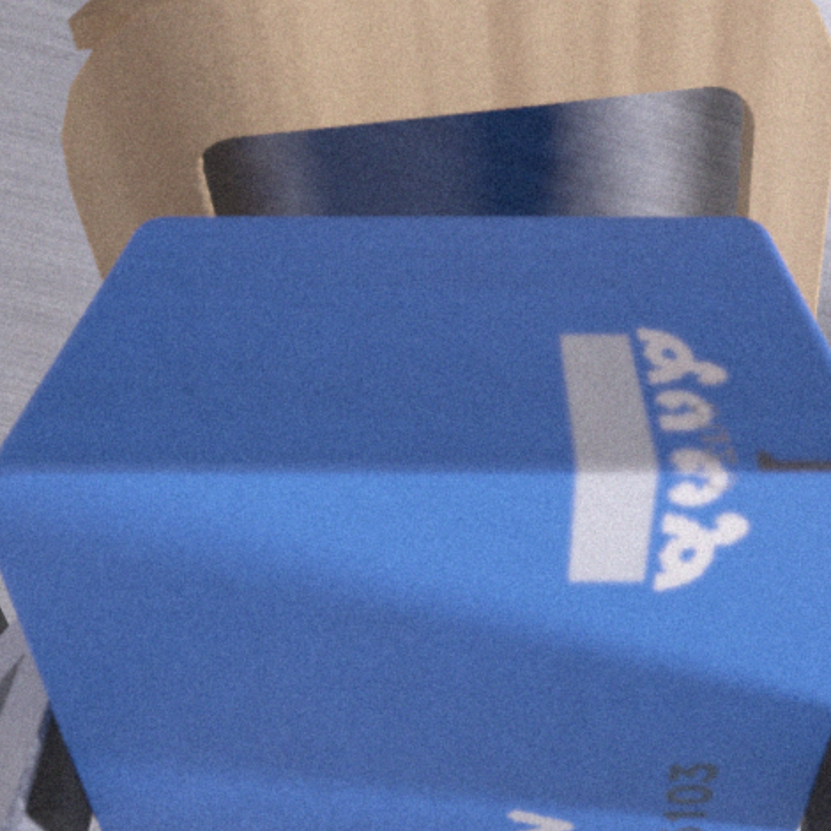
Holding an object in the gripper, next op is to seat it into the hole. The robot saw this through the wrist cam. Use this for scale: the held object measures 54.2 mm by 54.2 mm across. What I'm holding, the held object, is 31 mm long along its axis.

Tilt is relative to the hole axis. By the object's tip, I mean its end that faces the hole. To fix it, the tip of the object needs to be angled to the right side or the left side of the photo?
It needs to be angled to the left side.
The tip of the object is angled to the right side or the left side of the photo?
It is angled to the right side.
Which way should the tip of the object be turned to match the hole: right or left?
Left
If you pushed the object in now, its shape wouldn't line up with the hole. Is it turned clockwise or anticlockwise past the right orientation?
It's turned clockwise past it.
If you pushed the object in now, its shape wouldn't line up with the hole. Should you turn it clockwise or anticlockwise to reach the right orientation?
Turn it anticlockwise.
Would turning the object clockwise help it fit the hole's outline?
No.
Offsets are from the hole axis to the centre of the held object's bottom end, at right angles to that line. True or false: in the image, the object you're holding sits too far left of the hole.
True
